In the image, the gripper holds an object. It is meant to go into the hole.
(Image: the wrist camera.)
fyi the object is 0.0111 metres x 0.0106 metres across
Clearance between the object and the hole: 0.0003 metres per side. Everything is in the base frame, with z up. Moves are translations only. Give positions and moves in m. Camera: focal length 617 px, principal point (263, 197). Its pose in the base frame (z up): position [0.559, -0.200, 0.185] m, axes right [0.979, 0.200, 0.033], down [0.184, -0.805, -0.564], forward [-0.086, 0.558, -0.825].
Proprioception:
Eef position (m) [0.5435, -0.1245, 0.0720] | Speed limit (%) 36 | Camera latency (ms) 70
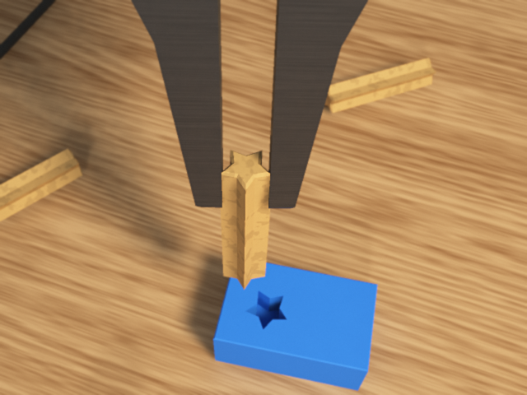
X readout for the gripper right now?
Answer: 0.5435 m

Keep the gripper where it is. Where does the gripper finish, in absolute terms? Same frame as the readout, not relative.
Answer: [0.5435, -0.1245, 0.0720]
